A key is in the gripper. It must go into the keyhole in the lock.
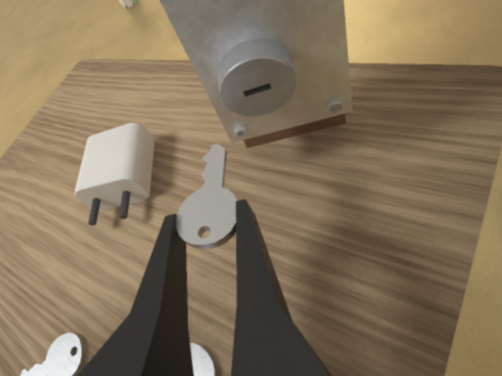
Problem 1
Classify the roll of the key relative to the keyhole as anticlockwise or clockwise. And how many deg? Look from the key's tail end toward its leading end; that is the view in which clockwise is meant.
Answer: 1 deg anticlockwise
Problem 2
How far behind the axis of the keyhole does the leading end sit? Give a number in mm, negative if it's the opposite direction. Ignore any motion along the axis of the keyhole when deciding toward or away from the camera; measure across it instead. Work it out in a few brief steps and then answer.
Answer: Leading end at [215, 146], keyhole at [257, 90]
Gap along the axis ≈ 7.1 mm
Pushed straight in, it lands at [215, 131]
Its miss has a component of 35.9 px away from the viewer
Scale that way ≈ 2.18 px/mm
Offset = 35.9 / 2.18 = 16.5 mm
Final answer: 16.5
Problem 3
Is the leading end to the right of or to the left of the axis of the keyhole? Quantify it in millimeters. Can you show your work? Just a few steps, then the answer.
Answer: Leading end at [215, 146], keyhole at [257, 90]
Gap along the axis ≈ 7.1 mm
Pushed straight in, it lands at [215, 131]
Its miss has a component of 44.7 px to the left
Scale that way ≈ 3.06 px/mm
Offset = 44.7 / 3.06 = 14.6 mm
Final answer: 14.6 mm left
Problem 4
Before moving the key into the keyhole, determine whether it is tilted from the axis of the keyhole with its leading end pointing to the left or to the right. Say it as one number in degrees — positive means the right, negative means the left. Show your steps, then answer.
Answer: Leading end at [215, 146]
30 mm back along its center line: [207, 223]
If it were straight, that would be at [218, 224]
The difference has a component of 10.6 px to the left
At about 3.4 px/mm, that's 10.6 / 3.4 = 3.1 mm
Its tail end leans asin(3.1 / 30) = 6° that way, so its leading end points to the right
Final answer: 6
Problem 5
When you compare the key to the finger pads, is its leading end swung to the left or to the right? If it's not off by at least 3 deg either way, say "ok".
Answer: right
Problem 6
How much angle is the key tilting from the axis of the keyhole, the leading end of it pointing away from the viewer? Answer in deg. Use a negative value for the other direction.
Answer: 1
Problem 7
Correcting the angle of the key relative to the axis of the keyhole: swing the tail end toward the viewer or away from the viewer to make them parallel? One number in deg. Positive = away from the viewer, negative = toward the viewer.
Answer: 1
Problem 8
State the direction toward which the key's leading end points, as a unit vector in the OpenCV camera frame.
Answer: [0.15, -0.81, 0.57]
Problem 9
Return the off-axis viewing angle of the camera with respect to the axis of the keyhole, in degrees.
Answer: 41
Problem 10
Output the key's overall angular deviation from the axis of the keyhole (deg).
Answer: 6
